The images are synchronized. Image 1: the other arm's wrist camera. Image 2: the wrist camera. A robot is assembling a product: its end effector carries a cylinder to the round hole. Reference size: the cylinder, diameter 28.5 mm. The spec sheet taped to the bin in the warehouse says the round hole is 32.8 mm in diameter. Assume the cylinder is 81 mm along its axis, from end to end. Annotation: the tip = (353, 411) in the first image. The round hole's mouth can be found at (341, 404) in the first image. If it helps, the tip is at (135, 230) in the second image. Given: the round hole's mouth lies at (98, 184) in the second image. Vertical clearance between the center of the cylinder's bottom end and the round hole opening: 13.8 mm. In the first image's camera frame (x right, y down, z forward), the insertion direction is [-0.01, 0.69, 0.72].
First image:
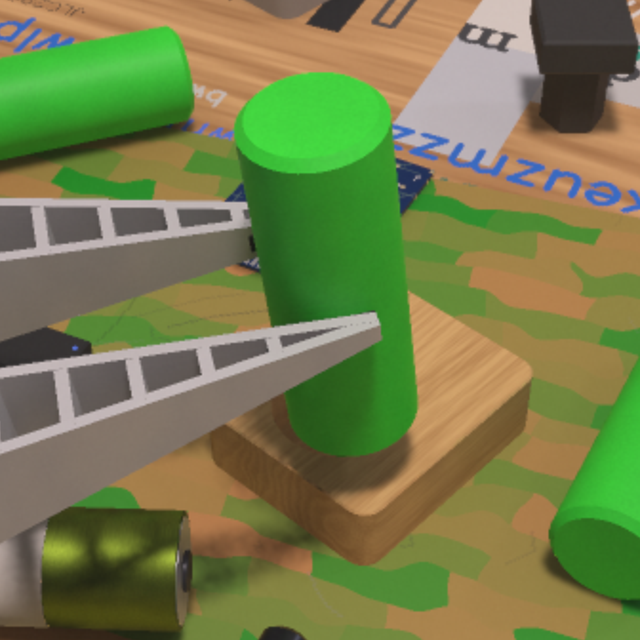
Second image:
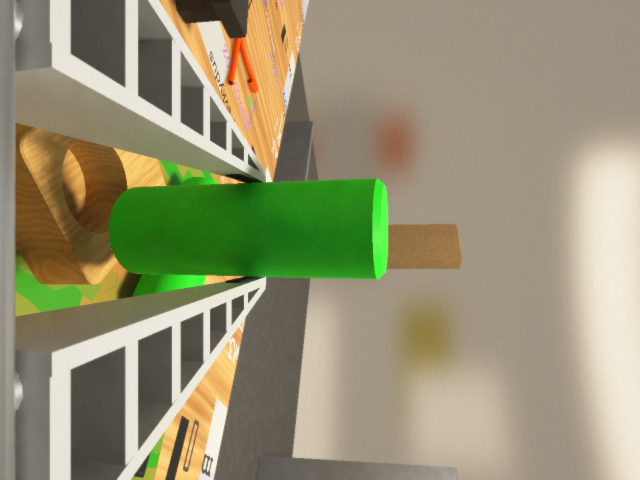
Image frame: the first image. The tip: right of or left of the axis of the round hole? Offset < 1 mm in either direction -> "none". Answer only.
right

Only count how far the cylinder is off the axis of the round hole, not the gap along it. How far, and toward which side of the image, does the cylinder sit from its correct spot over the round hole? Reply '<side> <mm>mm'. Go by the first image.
right 2.8mm

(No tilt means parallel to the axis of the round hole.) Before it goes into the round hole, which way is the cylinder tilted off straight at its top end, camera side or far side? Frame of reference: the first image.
Camera side

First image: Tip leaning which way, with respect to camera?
Away from the camera.

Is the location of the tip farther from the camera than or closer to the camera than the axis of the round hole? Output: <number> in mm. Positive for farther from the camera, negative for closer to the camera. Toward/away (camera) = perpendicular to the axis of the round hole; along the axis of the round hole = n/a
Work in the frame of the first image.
-15.3

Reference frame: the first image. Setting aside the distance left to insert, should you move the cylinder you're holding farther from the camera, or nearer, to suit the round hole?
Farther

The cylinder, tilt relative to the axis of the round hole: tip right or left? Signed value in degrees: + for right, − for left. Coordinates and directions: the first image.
6.0
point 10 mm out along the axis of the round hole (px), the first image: (341, 373)
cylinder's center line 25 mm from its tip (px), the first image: (342, 332)
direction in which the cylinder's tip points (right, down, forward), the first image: [0.10, 0.66, 0.74]
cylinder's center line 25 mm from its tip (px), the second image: (204, 230)
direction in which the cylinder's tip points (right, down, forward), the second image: [-0.97, 0.00, 0.24]
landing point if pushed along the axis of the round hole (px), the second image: (97, 231)
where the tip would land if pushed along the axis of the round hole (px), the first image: (353, 453)

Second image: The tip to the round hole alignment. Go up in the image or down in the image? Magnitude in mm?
15.4 mm up

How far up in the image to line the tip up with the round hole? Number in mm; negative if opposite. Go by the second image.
15.4

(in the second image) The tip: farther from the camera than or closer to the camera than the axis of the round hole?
closer

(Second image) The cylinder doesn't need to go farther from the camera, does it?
Yes, it does.
